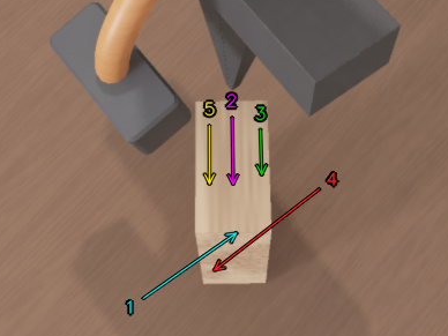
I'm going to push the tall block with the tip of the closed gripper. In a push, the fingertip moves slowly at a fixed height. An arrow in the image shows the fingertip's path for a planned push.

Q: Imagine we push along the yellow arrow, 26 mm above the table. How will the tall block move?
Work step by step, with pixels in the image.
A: The push goes from [209, 125] to [209, 183].
In the image, it goes mostly down.
The center of mass is at [233, 198]. Projected to the push's height, it's at [233, 210].
The push's line passes left of the center of mass.
Pushing down, left of the center of mass, turns it counterclockwise.
Answer: It slides, and turns counterclockwise by about 15° (seen from above).
